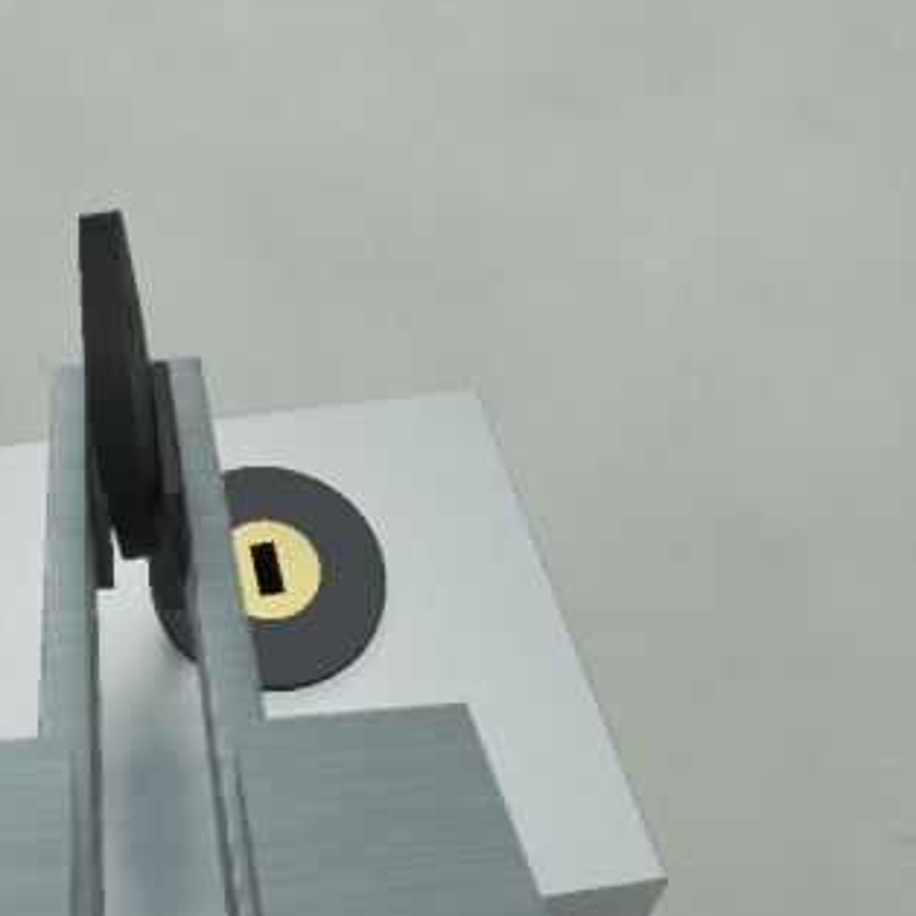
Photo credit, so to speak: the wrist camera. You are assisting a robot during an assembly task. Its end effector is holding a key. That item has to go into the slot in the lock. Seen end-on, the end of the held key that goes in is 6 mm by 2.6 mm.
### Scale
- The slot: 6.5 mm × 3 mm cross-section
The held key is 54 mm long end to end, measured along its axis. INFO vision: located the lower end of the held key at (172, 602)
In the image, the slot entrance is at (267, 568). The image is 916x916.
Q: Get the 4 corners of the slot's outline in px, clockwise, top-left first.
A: (248, 544), (274, 541), (286, 593), (259, 597)
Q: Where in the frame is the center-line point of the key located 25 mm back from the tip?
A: (144, 479)
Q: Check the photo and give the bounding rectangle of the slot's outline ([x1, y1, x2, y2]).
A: [248, 541, 286, 597]
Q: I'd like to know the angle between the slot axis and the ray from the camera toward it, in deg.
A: 29.8
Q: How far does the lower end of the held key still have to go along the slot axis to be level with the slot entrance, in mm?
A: 3.5 mm
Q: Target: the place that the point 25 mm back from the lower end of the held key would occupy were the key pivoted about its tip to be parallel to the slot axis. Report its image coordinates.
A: (170, 472)
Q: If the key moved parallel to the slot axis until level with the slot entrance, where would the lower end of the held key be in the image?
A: (172, 618)
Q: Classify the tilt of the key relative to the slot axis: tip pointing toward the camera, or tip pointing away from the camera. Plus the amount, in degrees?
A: 2.0 degrees away
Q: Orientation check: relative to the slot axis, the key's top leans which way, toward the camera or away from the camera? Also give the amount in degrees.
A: 2.0 degrees toward
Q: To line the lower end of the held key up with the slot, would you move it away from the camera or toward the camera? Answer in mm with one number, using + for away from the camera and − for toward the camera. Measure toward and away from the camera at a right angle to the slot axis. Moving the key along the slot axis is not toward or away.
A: 6.7
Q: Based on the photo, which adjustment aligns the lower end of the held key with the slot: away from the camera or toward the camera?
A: Away
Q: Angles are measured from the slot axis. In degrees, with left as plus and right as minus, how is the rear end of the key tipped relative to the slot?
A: +5.8°
